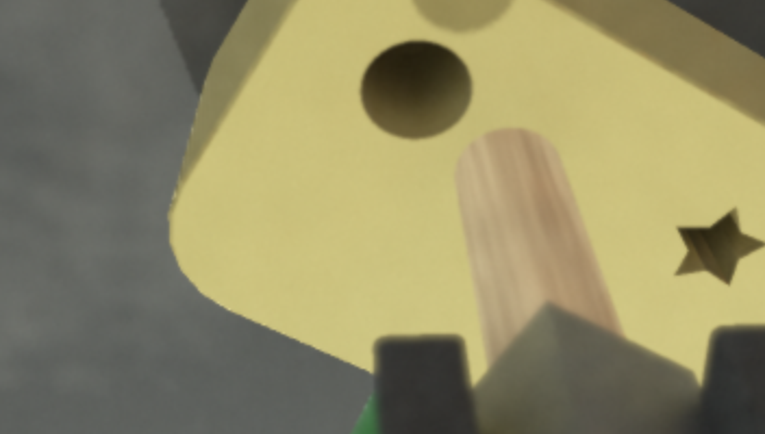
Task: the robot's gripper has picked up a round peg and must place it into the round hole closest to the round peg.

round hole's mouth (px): (416, 91)
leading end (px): (508, 174)
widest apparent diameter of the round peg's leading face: 108 px
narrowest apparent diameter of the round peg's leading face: 89 px
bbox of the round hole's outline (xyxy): [360, 40, 472, 139]
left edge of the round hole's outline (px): (361, 102)
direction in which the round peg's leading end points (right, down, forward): [-0.02, -0.43, 0.90]
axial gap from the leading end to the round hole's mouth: 8.2 mm
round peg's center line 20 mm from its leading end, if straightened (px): (547, 322)
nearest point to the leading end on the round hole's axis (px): (422, 134)
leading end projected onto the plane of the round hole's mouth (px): (496, 128)
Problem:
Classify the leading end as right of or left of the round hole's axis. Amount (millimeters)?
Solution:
6.9 mm right
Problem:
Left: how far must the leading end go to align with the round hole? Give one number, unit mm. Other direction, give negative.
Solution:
6.9
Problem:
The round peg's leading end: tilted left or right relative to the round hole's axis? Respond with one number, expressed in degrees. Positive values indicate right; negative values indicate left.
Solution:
0
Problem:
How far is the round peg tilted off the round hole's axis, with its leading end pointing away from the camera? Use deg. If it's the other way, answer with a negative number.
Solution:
0
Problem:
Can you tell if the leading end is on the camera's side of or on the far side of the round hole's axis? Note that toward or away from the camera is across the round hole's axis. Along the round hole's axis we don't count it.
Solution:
far side
